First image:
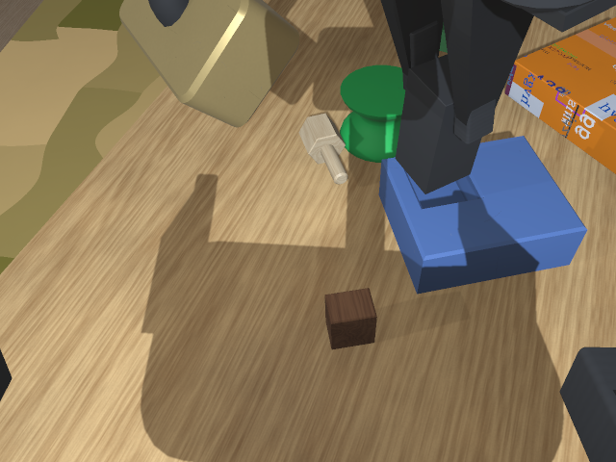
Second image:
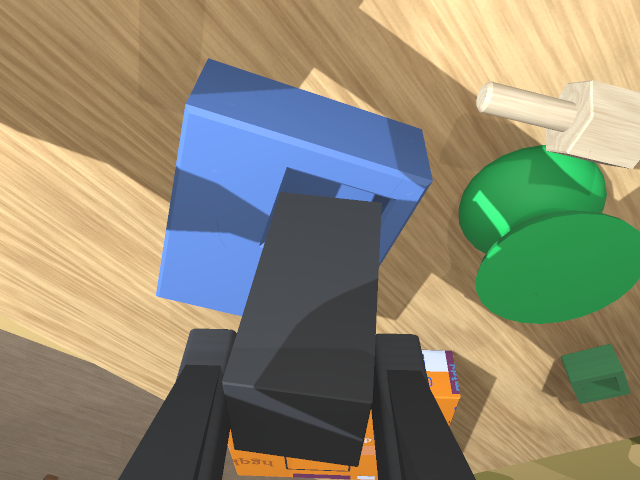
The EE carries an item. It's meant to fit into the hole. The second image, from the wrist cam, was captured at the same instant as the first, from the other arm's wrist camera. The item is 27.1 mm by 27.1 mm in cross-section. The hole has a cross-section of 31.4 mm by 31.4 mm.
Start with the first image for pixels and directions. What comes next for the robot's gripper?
Swing the item's back end 2 degrees left and 4 degrees to the far side, pivoting on its tip. Twist it 16 degrees clockwise, as seen from its back end. Move the item 6.2 mm right and 4.0 mm to the far side. Then guide it straight in.
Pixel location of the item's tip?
x=432, y=166
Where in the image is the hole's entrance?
x=441, y=180
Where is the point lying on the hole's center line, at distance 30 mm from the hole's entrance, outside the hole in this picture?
x=450, y=136
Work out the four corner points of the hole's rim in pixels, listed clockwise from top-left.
x=404, y=165, x=459, y=155, x=481, y=196, x=422, y=206
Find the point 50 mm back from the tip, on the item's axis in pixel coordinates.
x=449, y=90
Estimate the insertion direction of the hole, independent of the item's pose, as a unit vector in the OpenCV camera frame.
[0.04, 0.64, 0.77]
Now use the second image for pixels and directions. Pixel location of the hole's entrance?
x=324, y=224
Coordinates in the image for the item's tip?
x=328, y=234
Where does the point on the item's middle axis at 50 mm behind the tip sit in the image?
x=301, y=392
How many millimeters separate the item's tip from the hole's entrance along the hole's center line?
12.3 mm
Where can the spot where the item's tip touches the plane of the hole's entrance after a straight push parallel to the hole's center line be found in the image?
x=329, y=207
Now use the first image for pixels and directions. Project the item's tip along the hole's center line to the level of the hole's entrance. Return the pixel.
x=429, y=183
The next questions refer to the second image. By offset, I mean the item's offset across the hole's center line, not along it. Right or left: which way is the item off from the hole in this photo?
It's off to the right.
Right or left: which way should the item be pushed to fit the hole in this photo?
It should be pushed to the left.
